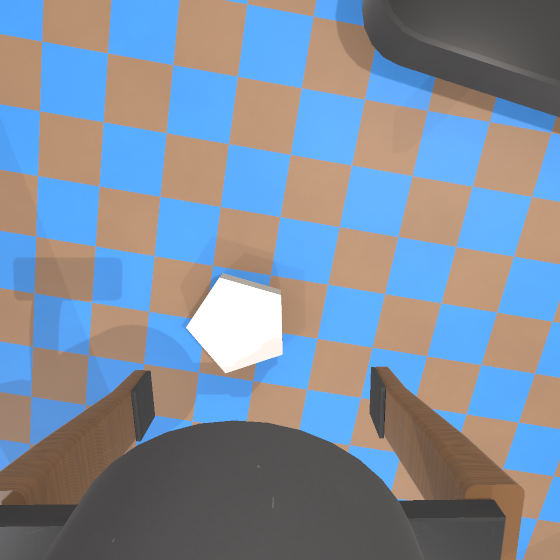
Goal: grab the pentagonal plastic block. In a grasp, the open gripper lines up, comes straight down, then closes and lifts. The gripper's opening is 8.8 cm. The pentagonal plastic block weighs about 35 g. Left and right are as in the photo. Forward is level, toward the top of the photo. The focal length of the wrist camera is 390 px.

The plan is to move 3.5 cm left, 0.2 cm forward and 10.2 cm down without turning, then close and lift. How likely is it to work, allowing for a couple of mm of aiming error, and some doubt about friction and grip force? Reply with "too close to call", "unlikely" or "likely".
too close to call
